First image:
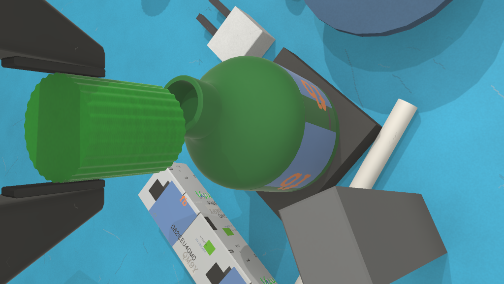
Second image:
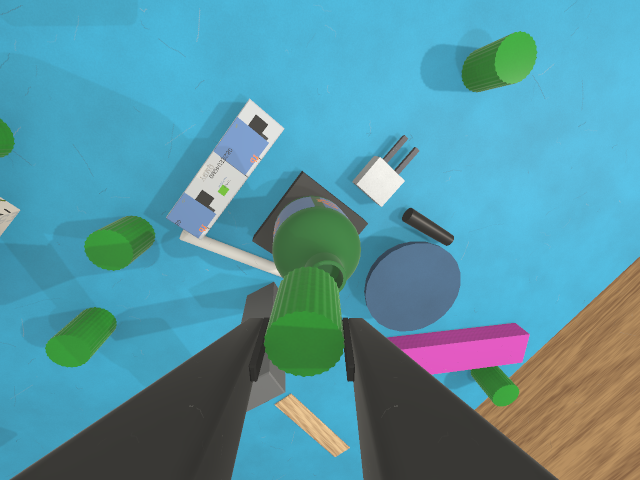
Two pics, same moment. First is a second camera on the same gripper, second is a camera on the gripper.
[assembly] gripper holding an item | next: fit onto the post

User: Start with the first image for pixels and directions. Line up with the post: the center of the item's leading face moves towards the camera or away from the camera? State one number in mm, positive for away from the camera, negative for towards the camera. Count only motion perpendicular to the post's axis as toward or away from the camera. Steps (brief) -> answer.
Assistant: The first image: leading end at (152,129), post at (178,104)
The second image: leading end at (308,293), post at (326,279)
Let g be the gap along the axis, d the offset away from the first image's camera, and s the offset downward in the first image
s ≈ 9.2 mm
In the first image it looks 5.5 mm out along the axis: 0.69 g + 0.72 d - 0.03 s = 5.5
In the second image it looks 3.3 mm out along the axis: 0.49 g - 0.78 d - 0.38 s = 3.3
Solving: g = 10.5 mm, d = -2.1 mm
=> 2.1
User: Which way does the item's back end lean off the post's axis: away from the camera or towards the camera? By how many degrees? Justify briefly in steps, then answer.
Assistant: Leading end at (152,129)
30 mm back along its center line: (61,128)
If it were straight, that would be at (62,111)
The difference has a component of 2.1 px towards the camera
At about 2.48 px/mm, that's 2.1 / 2.48 = 0.8 mm
Its back end leans asin(0.8 / 30) = 2° that way, so its leading end points away from the camera
=> towards, 2°
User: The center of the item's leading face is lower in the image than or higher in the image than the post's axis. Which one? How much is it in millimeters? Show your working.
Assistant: Leading end at (152,129), post at (178,104)
Gap along the axis ≈ 10.7 mm
Pushed straight on, it lands at (176,134)
Its miss has a component of 28.8 px down in the image
Scale that way ≈ 3.14 px/mm
Offset = 28.8 / 3.14 = 9.2 mm
=> lower, 9.2 mm
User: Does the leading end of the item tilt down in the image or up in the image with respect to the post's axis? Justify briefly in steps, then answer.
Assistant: Leading end at (152,129)
30 mm back along its center line: (61,128)
If it were straight, that would be at (62,111)
The difference has a component of 16.1 px down in the image
At about 4.16 px/mm, that's 16.1 / 4.16 = 3.9 mm
Its back end leans asin(3.9 / 30) = 7° that way, so its leading end points up in the image
=> up
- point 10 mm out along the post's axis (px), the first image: (156,98)
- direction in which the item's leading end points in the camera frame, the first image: [0.54, -0.01, 0.84]
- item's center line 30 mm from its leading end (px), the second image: (304,341)
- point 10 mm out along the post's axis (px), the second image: (329,290)
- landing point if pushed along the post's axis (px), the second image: (306,282)
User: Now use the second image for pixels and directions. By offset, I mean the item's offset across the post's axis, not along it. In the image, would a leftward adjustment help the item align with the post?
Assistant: No
